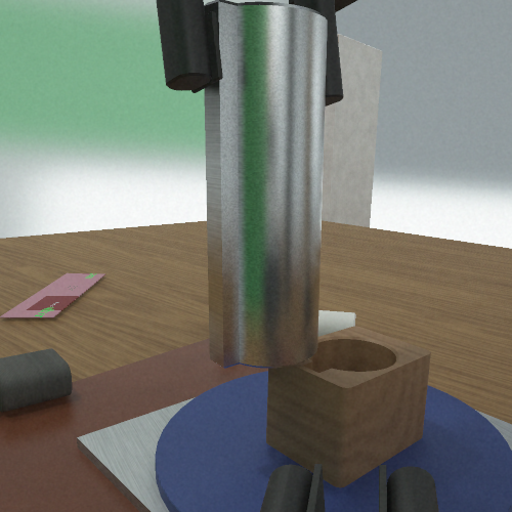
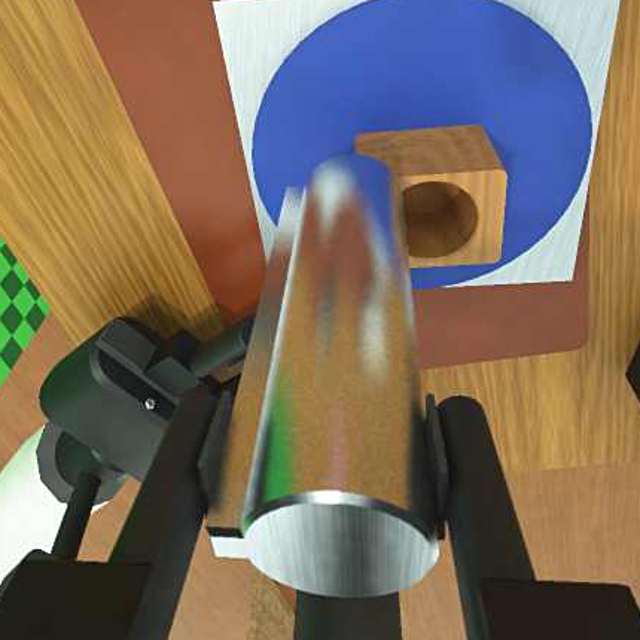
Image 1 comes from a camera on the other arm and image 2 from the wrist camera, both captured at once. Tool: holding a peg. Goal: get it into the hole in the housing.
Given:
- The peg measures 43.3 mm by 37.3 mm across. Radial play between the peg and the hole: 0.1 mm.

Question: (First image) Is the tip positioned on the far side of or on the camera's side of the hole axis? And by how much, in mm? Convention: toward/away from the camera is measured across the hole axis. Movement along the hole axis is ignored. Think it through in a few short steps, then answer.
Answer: The first image: tip at [271, 349], hole at [352, 352]
The second image: tip at [352, 195], hole at [430, 223]
Let g be the gap along the axis, d the offset away from the first image's camera, and s the offset to the right in the first image
s ≈ -33.2 mm
In the first image it looks -1.3 mm out along the axis: 0.93 g + 0.36 d + 0.03 s = -1.3
In the second image it looks -26.2 mm across the axis (right is positive): 0.82 d + 0.57 s = -26.2
Solving: g = 3.1 mm, d = -8.9 mm
So: Camera's side, 8.9 mm
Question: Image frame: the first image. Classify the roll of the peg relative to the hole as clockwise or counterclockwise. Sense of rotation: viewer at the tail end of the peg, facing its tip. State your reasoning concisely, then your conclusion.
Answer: Across its tip, its midline runs from [226, 363] to [309, 338]
Matched to the hole, that would run from [228, 364] to [307, 337]
So it's rolled about 3° clockwise
So: Clockwise
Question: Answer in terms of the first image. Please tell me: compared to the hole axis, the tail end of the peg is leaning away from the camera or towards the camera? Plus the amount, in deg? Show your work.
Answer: If it were straight, the peg would be seen about 69° from end-on
It's seen about 67° from end-on
Its tail end leans 69 - 67 = 2° towards the camera, so its tip points away from the camera
So: Towards, 2 deg
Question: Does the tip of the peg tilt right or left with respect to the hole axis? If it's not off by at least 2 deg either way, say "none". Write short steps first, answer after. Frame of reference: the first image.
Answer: Tip at [271, 349]
50 mm back along its center line: [272, 225]
If it were straight, that would be at [275, 225]
The difference has a component of 3.0 px left
At about 2.65 px/mm, that's 3.0 / 2.65 = 1.1 mm
Its tail end leans asin(1.1 / 50) = 1° that way, so its tip points right
So: none
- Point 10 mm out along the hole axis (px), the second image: [434, 238]
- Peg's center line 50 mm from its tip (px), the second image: [348, 284]
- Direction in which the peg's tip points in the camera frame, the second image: [0.08, -0.52, 0.85]
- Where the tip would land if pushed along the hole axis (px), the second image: [352, 191]
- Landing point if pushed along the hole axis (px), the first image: [270, 357]
